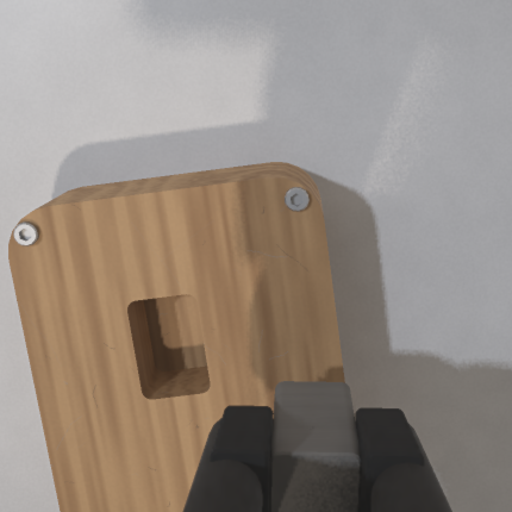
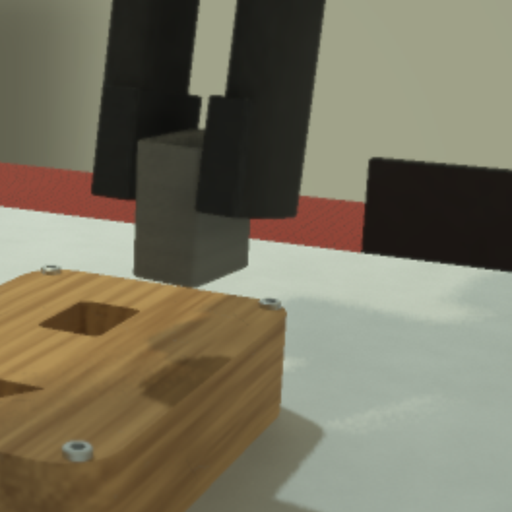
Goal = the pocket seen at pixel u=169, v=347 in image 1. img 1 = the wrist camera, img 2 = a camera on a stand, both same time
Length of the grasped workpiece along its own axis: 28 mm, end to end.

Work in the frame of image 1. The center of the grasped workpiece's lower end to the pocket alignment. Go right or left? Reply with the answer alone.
Left

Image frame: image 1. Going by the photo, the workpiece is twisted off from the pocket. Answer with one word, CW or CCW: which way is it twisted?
CW

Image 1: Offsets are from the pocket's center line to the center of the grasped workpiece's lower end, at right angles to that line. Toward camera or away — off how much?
4.7 mm away from the camera.

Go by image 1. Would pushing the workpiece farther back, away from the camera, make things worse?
Yes

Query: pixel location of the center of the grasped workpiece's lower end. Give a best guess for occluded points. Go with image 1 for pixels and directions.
(311, 434)

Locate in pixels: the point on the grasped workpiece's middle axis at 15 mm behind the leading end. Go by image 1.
(313, 474)

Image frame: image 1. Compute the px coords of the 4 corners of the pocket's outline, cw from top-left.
(125, 301), (195, 293), (211, 392), (143, 400)

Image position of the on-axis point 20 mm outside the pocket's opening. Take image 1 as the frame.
(152, 385)

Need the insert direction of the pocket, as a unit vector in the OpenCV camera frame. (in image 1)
[0.00, -0.17, 0.99]

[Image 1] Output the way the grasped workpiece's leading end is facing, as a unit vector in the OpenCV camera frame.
[0.00, -0.17, 0.99]

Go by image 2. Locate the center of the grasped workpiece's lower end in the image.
(191, 271)

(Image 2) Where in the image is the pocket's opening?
(89, 317)

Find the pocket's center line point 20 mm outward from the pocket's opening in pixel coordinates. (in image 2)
(91, 235)

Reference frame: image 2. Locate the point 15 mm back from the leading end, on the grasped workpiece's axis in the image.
(194, 201)

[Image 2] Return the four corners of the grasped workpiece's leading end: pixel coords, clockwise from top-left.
(132, 276), (189, 255), (248, 266), (193, 289)

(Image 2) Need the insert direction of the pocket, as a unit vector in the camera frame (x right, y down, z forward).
[-0.02, 0.97, 0.25]

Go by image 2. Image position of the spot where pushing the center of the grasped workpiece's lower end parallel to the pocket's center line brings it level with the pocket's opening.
(187, 358)

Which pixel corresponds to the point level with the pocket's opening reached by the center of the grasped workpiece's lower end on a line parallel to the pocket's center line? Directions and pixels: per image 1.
(310, 392)

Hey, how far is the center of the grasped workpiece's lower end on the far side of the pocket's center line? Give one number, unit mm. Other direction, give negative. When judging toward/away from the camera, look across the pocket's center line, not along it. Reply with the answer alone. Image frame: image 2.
-26.5

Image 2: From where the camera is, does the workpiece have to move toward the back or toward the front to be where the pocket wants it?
back
